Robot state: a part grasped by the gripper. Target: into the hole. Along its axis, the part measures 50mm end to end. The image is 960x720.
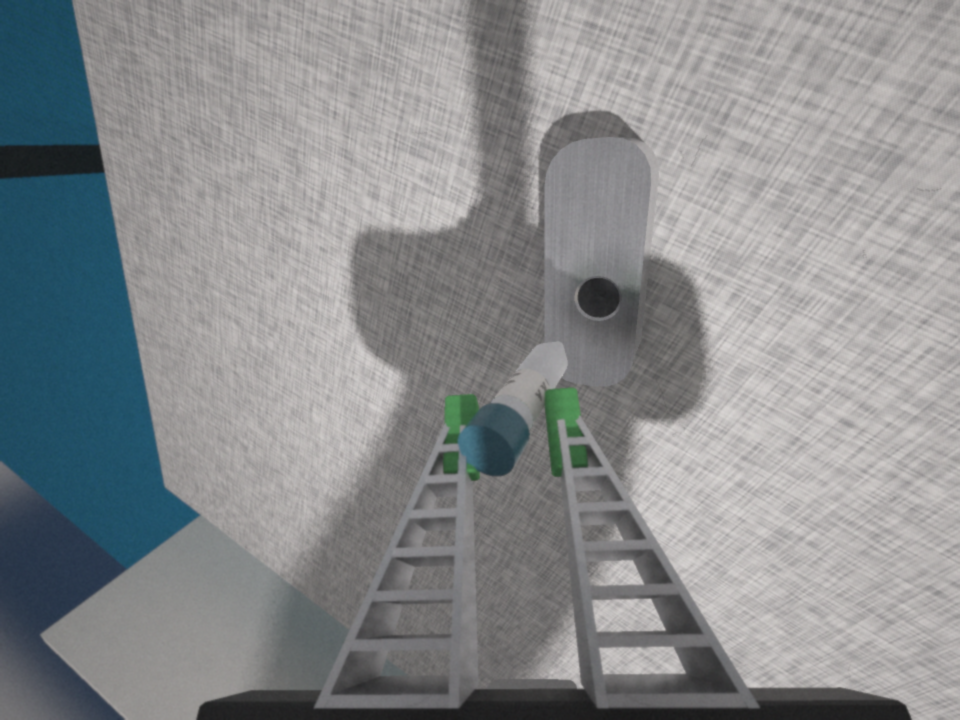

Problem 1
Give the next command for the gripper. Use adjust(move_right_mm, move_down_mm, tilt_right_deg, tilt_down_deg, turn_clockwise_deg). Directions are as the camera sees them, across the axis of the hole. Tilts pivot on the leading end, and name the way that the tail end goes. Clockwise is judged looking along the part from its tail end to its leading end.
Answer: adjust(5.1, -7.0, 1, -2, 0)
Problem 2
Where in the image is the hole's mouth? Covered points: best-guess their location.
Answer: (597, 298)
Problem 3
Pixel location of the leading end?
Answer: (558, 345)
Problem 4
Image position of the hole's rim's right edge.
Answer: (619, 301)
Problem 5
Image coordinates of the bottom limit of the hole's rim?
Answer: (595, 318)
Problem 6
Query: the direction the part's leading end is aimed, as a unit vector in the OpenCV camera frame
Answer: [0.44, -0.45, 0.78]
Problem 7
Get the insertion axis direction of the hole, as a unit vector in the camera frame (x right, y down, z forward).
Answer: [0.43, -0.42, 0.80]
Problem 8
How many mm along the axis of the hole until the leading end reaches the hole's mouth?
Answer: 25.4 mm
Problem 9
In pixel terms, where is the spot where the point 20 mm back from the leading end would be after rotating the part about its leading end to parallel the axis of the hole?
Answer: (536, 376)
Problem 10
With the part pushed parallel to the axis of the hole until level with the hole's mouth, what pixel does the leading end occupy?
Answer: (579, 316)
